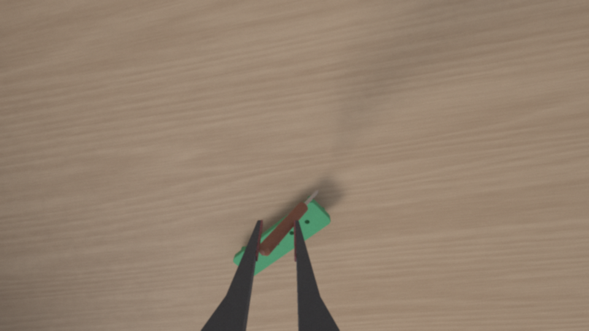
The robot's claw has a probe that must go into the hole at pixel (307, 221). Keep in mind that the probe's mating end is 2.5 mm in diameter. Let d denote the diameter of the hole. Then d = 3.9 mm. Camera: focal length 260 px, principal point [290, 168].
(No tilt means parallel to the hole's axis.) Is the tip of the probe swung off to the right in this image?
Yes.
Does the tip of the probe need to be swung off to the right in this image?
No.
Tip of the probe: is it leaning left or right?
Right.
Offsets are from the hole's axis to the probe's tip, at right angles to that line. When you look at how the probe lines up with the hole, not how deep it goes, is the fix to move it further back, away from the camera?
Yes
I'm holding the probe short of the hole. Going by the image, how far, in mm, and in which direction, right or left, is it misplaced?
9.1 mm, right
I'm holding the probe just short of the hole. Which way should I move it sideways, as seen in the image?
Left.
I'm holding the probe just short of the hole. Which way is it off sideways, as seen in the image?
Right.
